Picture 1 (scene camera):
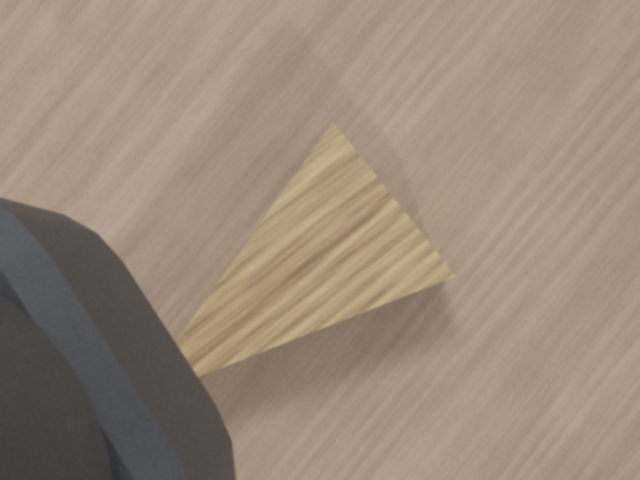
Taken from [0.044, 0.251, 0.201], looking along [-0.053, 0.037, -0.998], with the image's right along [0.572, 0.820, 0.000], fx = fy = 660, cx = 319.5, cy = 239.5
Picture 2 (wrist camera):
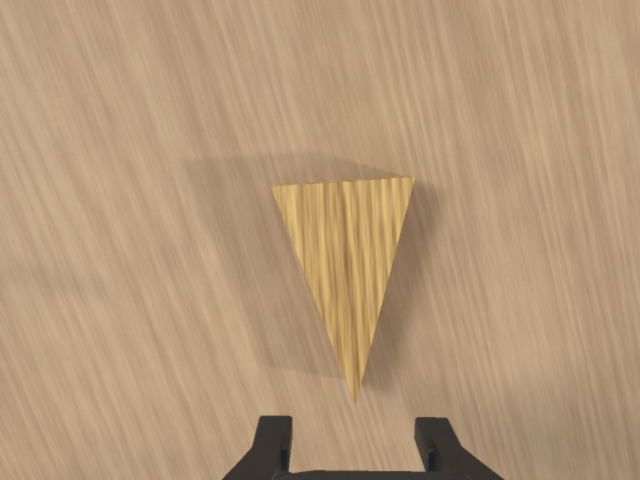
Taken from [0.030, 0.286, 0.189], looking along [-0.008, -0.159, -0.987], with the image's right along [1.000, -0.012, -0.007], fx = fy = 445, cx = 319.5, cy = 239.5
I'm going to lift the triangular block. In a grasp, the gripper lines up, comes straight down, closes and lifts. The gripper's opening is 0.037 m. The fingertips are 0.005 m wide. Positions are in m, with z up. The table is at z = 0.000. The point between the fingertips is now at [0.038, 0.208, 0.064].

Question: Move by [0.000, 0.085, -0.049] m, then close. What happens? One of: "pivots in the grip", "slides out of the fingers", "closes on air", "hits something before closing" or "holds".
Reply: closes on air

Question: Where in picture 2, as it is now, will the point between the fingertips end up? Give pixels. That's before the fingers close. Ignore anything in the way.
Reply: [345, 151]

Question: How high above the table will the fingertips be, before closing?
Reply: 0.015 m
